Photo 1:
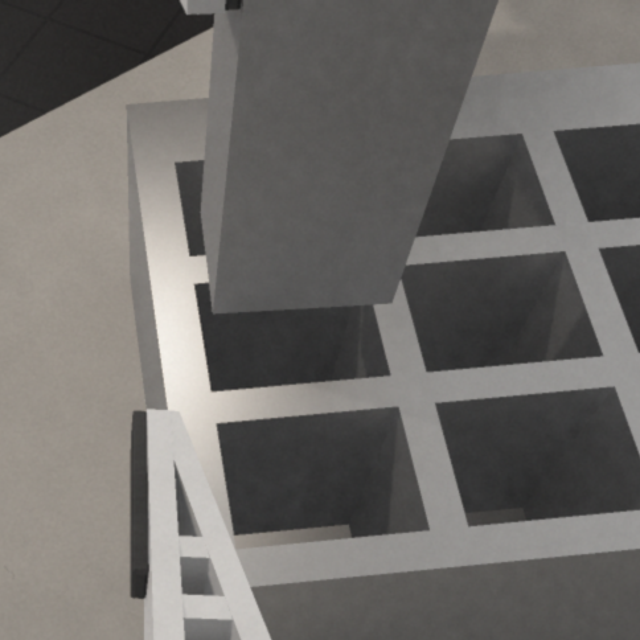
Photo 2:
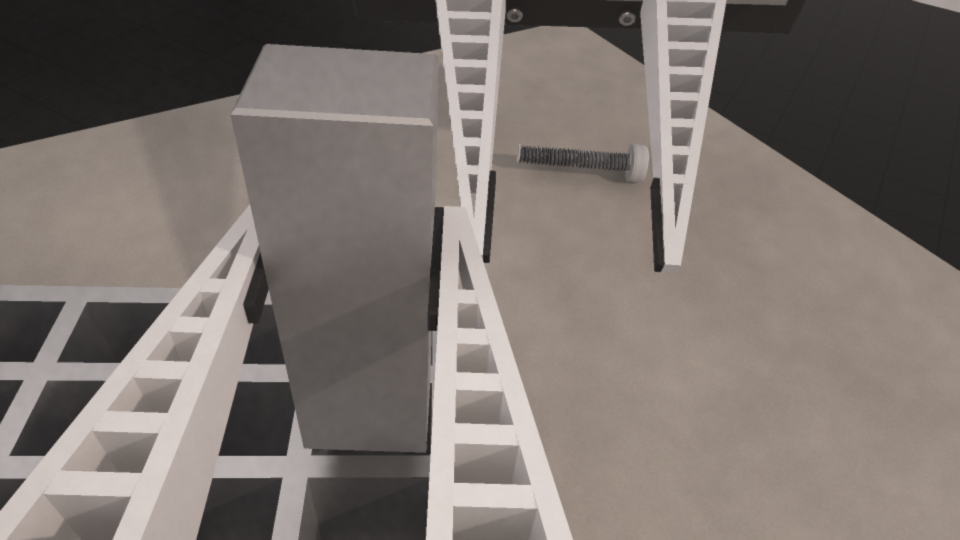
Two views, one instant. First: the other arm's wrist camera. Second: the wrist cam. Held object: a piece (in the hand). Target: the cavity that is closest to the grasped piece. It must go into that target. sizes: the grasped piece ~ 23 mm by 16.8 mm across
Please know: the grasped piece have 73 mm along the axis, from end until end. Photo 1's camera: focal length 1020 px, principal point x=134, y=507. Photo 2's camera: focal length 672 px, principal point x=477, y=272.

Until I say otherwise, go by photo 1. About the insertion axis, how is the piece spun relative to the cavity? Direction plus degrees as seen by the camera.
CW 2°

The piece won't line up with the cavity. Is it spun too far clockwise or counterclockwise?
It's spun 2° too far clockwise.

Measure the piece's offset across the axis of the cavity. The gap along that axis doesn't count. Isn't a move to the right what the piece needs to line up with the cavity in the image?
Yes

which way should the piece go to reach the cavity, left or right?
right

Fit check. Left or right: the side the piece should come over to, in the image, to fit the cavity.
Right

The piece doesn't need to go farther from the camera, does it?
No, it doesn't.

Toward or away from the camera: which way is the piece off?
Away from the camera
